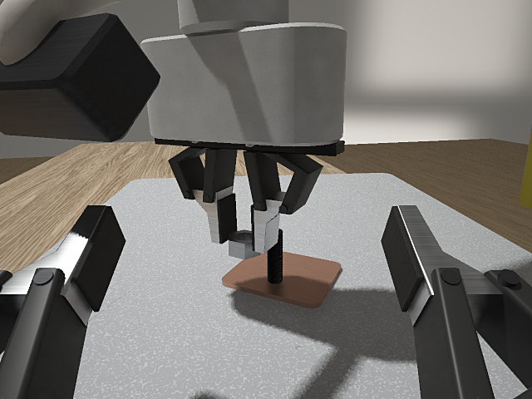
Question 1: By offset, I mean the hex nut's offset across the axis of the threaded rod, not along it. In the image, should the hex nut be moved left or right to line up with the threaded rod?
Right

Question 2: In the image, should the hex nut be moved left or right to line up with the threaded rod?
Right

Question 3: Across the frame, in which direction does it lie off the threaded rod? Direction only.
left

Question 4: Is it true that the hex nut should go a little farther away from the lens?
Yes

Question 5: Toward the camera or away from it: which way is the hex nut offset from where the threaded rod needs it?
Toward
